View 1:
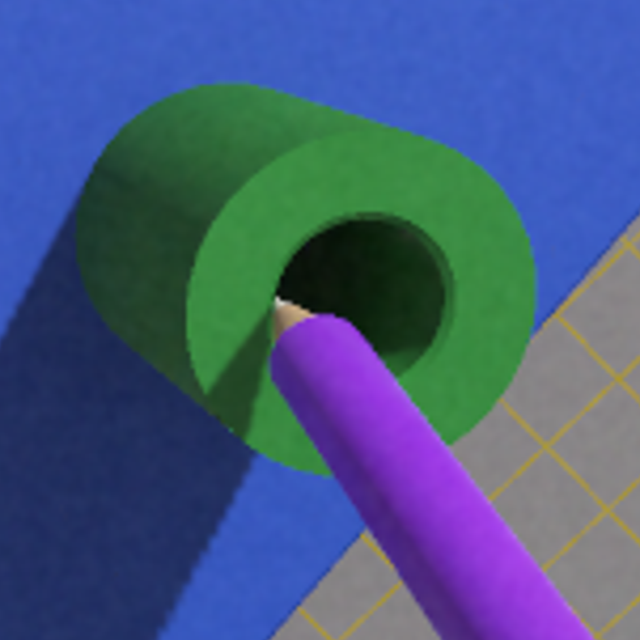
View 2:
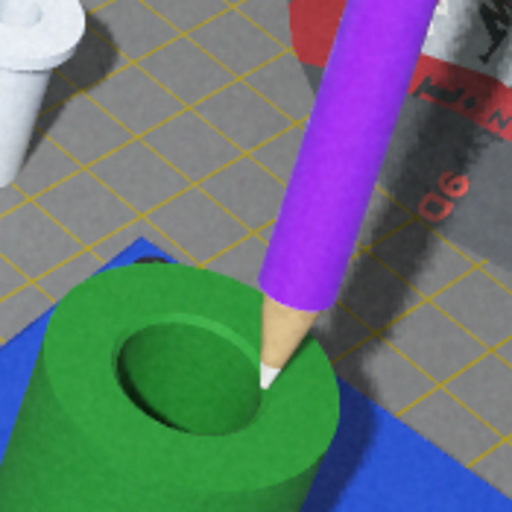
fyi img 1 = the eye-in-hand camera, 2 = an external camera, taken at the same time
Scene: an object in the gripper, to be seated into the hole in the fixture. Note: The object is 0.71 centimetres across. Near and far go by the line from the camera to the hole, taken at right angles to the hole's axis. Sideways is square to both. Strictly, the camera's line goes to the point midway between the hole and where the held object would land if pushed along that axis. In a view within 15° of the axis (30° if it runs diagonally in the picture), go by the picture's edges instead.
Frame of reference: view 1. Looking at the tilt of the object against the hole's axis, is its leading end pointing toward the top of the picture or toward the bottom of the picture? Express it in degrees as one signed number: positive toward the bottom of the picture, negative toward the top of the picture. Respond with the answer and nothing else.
-10
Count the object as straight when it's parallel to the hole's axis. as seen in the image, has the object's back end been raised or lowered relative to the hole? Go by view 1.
it's been lowered.
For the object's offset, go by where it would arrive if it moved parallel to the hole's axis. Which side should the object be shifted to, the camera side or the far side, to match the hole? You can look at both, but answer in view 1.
The far side, 6 mm.
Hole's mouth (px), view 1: [361, 306]
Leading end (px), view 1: [277, 303]
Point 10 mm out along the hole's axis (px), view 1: [404, 330]
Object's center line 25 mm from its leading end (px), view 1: [371, 437]
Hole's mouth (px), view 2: [191, 373]
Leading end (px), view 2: [264, 386]
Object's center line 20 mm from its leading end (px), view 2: [323, 208]
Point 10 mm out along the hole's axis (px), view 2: [219, 300]
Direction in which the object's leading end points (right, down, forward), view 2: [-0.13, 0.84, 0.53]
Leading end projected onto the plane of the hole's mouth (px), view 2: [263, 387]
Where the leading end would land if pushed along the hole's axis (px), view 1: [276, 303]
